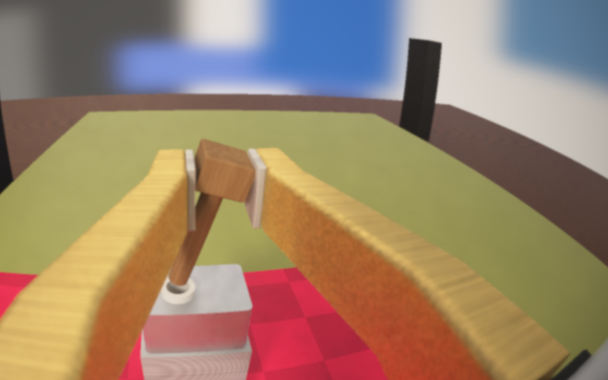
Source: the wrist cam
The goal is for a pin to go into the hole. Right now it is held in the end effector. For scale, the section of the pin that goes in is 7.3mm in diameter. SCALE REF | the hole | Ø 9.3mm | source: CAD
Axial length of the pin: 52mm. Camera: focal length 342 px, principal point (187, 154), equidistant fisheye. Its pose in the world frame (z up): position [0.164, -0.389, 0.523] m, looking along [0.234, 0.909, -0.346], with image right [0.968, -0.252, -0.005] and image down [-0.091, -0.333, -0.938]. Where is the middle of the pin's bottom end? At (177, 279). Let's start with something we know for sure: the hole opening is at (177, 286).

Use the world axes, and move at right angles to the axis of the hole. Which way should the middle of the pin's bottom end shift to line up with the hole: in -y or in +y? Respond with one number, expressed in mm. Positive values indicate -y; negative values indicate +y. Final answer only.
-6
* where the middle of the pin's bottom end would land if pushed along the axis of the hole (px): (178, 297)
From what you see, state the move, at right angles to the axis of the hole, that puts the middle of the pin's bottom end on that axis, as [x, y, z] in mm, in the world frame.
[1.5, 6.3, 0.0]
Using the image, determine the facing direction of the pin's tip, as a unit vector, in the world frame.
[-0.29, 0.09, -0.95]
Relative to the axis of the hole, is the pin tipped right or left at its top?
right
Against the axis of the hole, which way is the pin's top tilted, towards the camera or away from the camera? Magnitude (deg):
towards, 2°
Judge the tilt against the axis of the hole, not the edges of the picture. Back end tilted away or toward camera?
toward
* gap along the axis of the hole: 9 mm
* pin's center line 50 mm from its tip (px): (226, 159)
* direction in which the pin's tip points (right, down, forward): [-0.30, 0.89, 0.34]
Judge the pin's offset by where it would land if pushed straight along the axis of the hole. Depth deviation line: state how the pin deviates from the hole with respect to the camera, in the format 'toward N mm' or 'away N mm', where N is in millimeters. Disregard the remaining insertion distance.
toward 6 mm
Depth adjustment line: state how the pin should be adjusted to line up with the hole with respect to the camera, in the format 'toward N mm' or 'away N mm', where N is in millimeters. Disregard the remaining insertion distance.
away 6 mm
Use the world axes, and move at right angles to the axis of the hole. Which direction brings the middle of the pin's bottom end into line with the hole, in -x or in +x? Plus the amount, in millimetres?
+x, 1 mm
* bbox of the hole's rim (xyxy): [166, 278, 189, 294]
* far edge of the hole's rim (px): (177, 278)
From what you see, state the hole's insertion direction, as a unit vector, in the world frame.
[0.00, 0.00, -1.00]
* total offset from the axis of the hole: 6 mm
